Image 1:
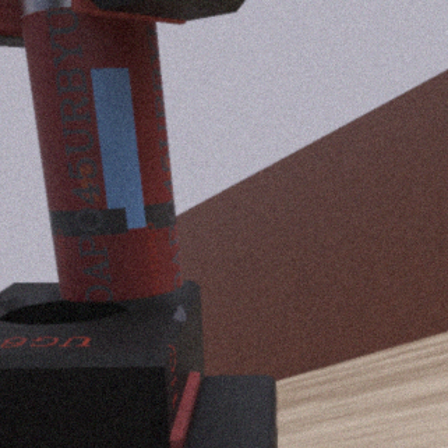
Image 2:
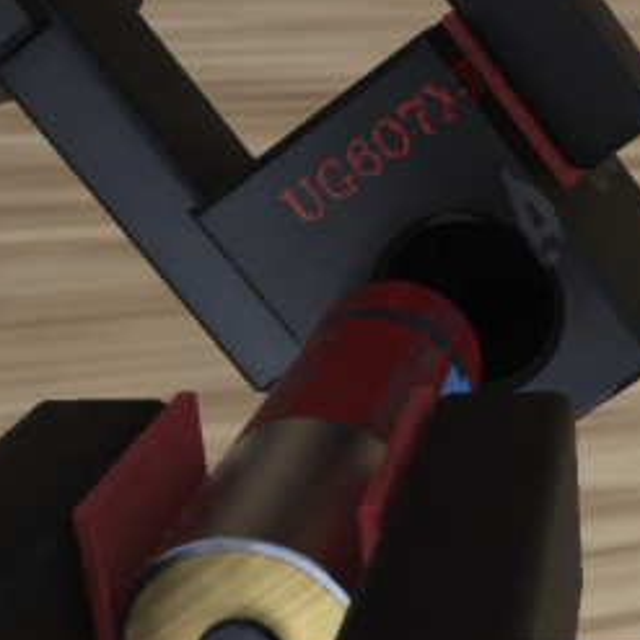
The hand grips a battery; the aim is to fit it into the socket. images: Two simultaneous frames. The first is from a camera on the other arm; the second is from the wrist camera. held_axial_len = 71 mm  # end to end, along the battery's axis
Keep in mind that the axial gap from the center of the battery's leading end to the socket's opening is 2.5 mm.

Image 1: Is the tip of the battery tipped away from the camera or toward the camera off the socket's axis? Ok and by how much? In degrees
Toward, 3°
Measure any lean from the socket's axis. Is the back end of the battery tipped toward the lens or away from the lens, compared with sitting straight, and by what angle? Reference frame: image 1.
Away from the lens, 3°
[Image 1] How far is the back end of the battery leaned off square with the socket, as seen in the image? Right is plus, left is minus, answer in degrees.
-2°
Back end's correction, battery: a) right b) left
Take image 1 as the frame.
a
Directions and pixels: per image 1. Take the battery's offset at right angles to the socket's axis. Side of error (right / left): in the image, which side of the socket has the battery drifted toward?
Right
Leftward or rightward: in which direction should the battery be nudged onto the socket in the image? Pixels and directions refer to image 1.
Leftward
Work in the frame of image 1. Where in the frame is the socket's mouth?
(63, 305)
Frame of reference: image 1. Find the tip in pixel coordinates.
(122, 291)
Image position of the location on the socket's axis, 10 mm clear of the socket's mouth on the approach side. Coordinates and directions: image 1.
(58, 249)
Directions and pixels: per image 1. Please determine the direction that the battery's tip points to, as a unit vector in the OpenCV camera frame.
[0.06, 0.96, 0.26]
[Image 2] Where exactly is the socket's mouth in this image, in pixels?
(466, 307)
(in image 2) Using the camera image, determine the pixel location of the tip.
(398, 358)
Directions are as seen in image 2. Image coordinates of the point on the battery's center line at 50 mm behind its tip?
(302, 541)
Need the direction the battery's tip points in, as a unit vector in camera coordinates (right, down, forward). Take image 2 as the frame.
[0.00, -0.35, 0.94]
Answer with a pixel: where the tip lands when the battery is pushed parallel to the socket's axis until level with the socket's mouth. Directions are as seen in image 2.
(403, 352)
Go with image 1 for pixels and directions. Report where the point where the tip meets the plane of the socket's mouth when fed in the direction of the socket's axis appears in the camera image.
(123, 304)
